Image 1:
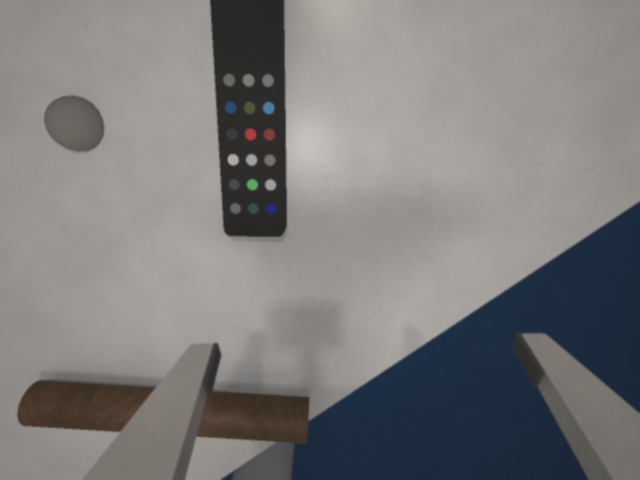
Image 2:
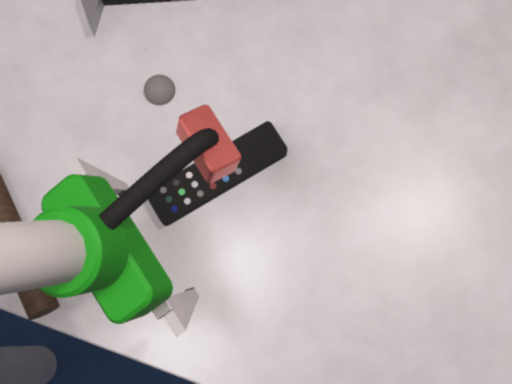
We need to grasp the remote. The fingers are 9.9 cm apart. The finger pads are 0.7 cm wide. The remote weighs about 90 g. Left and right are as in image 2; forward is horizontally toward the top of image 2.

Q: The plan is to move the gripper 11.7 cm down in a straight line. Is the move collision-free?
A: Yes.
